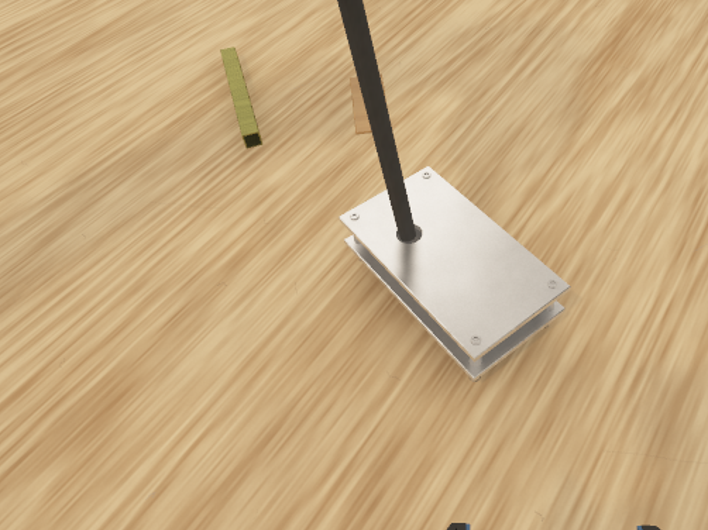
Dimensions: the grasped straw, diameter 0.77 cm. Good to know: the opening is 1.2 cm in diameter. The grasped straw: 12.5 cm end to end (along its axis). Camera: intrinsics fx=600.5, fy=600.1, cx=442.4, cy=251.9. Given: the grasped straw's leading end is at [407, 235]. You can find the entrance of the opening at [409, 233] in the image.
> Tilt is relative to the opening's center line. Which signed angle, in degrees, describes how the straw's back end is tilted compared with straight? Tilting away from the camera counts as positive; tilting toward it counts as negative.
+1.9°
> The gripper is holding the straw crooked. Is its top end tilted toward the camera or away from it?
away
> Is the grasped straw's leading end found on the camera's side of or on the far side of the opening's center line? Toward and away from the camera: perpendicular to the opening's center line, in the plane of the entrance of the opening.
camera's side
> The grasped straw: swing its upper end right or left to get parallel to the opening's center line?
right
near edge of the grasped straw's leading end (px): [408, 241]
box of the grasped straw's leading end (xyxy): [399, 228, 416, 241]
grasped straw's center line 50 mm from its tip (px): [386, 149]
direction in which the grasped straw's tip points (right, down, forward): [0.12, 0.64, 0.76]
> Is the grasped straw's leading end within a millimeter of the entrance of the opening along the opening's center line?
yes
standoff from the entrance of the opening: 0.5 mm
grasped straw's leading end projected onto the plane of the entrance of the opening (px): [407, 236]
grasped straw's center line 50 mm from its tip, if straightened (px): [398, 150]
